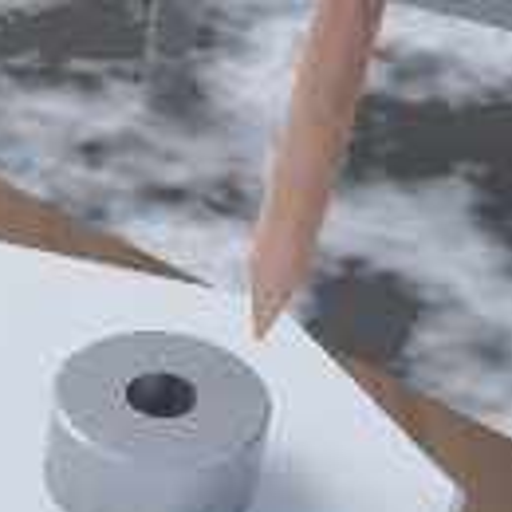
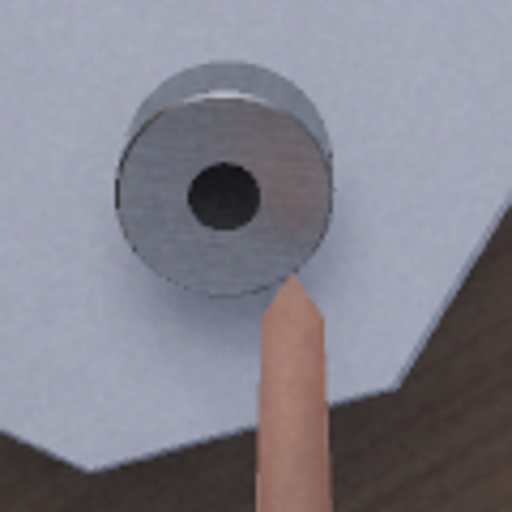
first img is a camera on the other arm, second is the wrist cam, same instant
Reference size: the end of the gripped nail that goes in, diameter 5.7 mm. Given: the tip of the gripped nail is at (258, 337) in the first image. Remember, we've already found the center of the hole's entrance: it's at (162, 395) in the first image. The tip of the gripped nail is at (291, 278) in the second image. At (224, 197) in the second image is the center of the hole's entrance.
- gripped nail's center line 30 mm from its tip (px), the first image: (337, 53)
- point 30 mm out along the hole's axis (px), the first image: (205, 111)
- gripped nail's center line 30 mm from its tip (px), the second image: (293, 470)
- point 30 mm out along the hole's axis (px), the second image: (211, 340)
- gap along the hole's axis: 5.5 mm
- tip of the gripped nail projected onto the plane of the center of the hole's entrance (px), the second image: (291, 254)
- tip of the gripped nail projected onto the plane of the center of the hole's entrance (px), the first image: (249, 385)
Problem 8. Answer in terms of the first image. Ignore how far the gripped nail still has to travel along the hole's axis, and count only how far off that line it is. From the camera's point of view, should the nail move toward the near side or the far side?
Toward the near side.
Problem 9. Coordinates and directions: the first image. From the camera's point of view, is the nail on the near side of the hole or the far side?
The far side.
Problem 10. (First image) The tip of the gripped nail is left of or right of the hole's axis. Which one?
right
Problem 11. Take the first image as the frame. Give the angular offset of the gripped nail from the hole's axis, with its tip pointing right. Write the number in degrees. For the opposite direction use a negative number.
-4
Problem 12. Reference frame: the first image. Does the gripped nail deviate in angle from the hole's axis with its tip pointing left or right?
left
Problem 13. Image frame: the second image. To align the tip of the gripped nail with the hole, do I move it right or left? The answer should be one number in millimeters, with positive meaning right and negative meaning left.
-6.6
